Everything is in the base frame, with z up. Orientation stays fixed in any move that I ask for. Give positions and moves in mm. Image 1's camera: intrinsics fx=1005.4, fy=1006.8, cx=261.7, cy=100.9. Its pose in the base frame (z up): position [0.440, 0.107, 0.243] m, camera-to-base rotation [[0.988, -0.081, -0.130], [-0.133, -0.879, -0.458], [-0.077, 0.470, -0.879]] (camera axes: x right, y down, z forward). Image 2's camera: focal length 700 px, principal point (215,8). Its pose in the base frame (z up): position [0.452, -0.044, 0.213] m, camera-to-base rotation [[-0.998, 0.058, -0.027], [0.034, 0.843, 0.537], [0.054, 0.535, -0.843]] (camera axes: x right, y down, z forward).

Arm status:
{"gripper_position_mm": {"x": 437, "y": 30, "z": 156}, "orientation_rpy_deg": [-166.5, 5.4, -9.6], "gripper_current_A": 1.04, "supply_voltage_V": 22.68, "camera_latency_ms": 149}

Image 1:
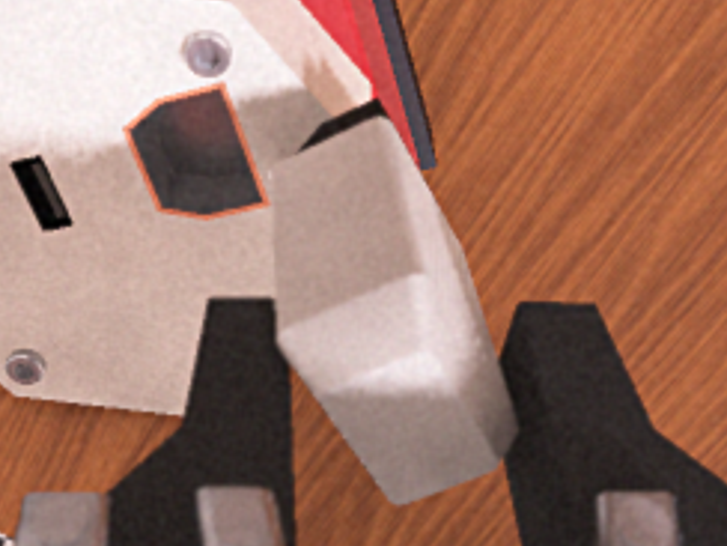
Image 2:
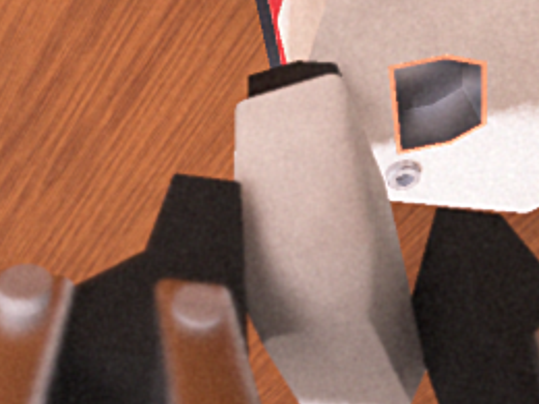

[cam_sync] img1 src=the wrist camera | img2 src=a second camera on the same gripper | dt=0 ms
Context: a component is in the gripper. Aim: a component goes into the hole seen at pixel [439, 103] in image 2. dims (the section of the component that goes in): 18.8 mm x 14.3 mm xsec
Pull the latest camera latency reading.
149 ms

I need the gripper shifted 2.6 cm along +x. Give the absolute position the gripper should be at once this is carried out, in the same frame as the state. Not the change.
{"x": 463, "y": 30, "z": 156}

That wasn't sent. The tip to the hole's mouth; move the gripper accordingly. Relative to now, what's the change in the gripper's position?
{"x": -23, "y": 3, "z": -2}
